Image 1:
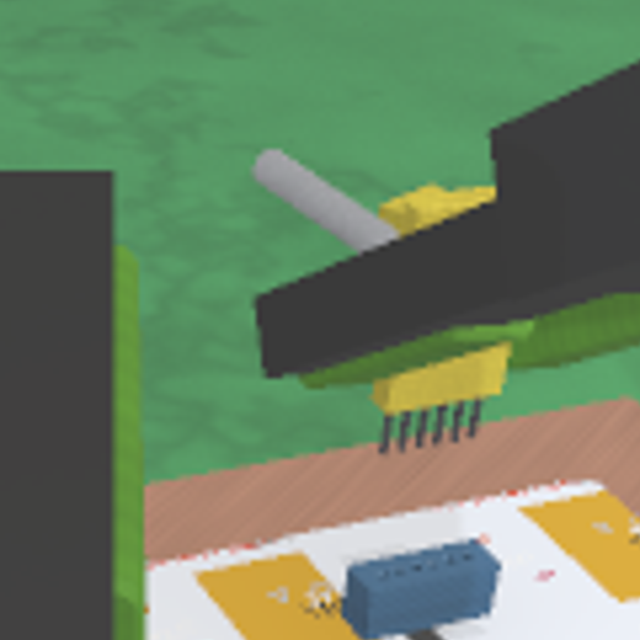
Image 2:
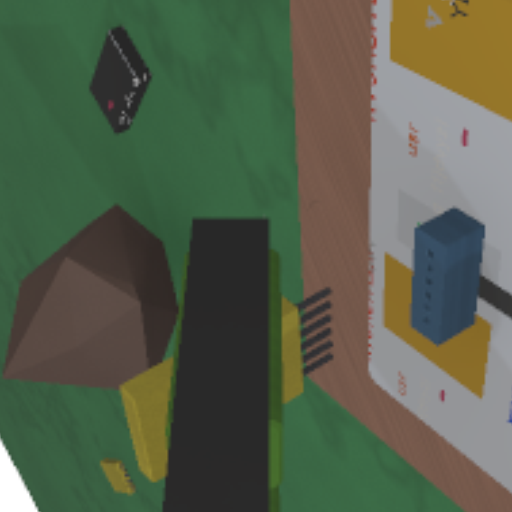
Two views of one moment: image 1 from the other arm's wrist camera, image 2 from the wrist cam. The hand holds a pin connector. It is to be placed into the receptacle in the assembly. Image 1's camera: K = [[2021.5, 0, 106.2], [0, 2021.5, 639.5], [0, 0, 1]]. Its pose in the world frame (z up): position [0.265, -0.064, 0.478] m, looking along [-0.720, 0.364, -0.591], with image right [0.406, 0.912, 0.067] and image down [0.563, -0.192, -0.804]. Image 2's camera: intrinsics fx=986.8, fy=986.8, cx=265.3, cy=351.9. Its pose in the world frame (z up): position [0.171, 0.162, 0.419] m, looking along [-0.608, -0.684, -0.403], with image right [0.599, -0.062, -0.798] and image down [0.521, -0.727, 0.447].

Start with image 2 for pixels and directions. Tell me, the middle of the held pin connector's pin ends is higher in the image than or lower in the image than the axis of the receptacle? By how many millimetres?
Higher, 2.5 mm

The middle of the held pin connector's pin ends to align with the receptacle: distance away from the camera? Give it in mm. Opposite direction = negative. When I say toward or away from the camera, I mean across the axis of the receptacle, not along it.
-2.7

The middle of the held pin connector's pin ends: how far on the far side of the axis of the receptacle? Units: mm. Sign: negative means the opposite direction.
2.7
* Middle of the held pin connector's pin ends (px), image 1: x=427, y=445
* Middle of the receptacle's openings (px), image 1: x=425, y=565
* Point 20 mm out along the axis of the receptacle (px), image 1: x=451, y=428
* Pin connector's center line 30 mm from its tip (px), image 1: x=468, y=221
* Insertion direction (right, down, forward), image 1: [-0.07, 0.80, 0.59]
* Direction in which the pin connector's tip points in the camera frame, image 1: [-0.06, 0.80, 0.60]
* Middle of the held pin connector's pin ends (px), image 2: x=330, y=323
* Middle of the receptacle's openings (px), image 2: x=427, y=288
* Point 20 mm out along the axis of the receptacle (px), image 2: x=323, y=348
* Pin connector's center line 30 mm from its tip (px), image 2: x=156, y=424
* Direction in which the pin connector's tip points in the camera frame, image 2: [0.79, -0.46, 0.40]
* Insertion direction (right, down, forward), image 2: [0.80, -0.45, 0.40]
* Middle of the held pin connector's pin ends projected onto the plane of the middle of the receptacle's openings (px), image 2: x=410, y=278
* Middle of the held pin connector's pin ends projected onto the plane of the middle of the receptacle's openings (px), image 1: x=407, y=550

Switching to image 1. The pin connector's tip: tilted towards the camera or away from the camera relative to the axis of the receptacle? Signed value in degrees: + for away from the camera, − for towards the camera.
1
